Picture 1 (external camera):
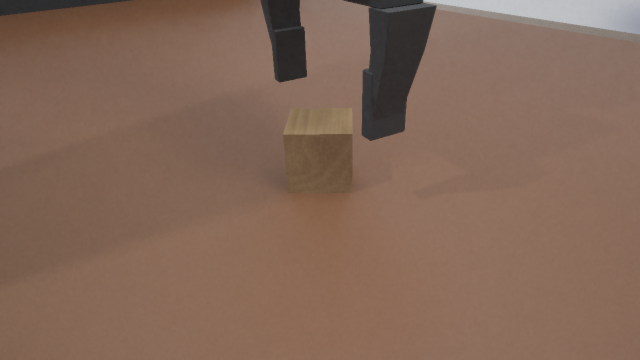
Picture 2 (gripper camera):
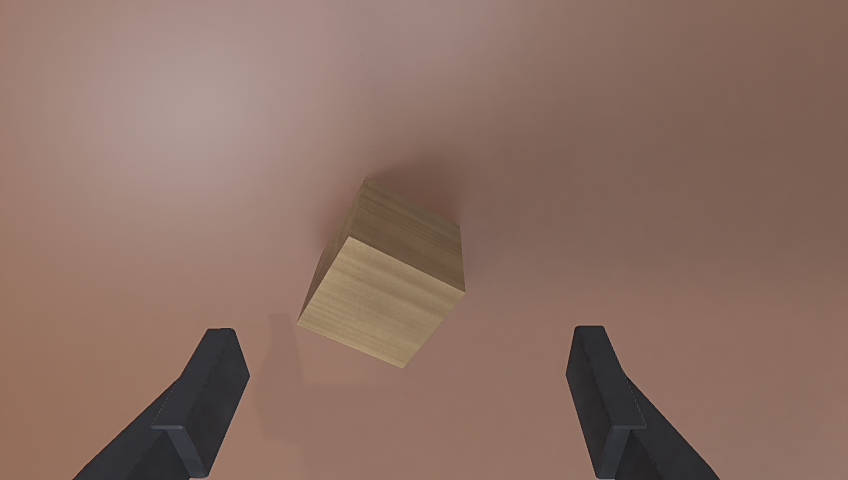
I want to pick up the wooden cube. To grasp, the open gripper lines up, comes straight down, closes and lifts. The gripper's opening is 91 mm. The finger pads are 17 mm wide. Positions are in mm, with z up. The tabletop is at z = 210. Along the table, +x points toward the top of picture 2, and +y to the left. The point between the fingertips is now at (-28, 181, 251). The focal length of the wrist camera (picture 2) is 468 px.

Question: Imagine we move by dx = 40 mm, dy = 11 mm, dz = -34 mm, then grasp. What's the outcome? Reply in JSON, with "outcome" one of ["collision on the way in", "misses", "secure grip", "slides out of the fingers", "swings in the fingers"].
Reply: {"outcome": "slides out of the fingers"}

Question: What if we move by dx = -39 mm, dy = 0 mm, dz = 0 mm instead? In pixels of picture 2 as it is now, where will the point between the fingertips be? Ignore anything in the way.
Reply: (407, 437)

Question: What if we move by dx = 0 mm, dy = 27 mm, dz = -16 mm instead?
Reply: (319, 312)

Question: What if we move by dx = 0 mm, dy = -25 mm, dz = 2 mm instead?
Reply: (494, 358)

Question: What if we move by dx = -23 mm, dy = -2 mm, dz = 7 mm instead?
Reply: (413, 427)

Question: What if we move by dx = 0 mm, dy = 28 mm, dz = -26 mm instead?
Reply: (324, 290)

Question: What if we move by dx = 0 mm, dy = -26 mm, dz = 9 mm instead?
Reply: (503, 379)
